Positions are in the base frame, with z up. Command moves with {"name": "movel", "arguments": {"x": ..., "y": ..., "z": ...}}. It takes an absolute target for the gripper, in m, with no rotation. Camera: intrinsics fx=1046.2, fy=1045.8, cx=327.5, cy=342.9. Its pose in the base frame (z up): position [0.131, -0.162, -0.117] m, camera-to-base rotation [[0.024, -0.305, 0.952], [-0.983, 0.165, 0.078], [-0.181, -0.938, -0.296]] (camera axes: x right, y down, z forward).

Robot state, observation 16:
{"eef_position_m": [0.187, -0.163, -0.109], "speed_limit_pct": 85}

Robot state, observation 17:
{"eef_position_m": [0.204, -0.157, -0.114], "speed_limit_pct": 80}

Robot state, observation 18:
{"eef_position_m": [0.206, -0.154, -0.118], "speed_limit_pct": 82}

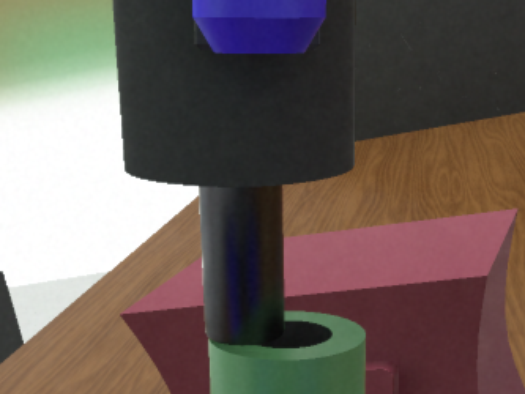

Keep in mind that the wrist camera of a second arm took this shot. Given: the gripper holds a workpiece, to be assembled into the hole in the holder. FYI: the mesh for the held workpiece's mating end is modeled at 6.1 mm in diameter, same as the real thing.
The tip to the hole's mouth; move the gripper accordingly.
{"name": "movel", "arguments": {"x": 0.206, "y": -0.157, "z": -0.119}}
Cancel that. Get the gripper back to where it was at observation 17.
{"name": "movel", "arguments": {"x": 0.204, "y": -0.157, "z": -0.114}}
